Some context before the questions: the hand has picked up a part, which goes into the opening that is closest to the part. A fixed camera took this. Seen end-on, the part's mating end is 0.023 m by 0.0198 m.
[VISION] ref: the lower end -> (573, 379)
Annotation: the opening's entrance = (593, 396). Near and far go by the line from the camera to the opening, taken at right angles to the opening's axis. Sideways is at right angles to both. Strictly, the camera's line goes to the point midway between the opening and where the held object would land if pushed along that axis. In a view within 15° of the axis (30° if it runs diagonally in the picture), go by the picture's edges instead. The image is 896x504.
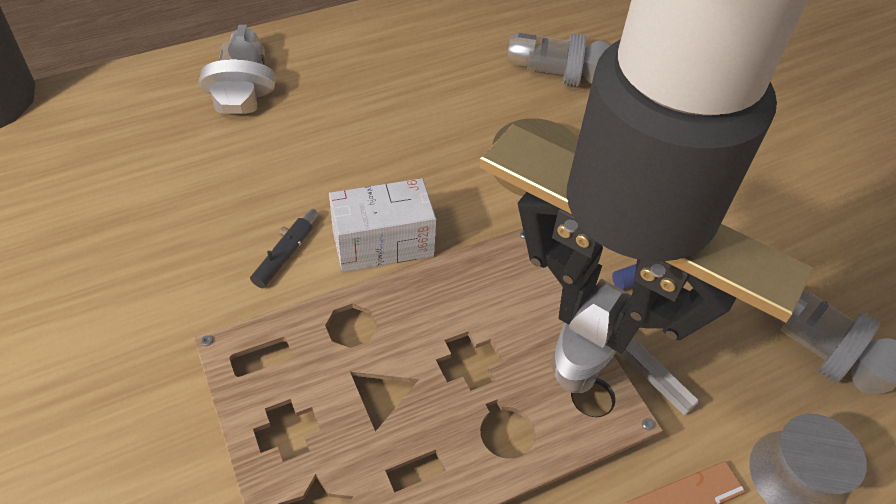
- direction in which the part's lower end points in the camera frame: [-0.06, 0.59, 0.81]
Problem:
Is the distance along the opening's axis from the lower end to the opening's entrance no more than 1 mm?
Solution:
yes
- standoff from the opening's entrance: 0.3 mm
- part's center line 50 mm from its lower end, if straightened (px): (593, 325)
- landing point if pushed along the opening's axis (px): (573, 379)
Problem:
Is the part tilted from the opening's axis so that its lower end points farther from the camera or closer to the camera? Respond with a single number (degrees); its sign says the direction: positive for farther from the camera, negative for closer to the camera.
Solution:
1
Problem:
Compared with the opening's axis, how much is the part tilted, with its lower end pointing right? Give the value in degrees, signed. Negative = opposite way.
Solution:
-1
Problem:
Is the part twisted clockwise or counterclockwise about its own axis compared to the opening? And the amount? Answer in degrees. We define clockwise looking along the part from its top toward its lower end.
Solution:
counterclockwise, 32°
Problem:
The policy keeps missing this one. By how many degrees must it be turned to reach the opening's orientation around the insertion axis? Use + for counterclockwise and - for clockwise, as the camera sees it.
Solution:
-32°
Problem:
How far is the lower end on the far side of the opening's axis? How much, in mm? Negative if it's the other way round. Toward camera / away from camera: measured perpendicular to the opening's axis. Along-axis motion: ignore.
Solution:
4.2
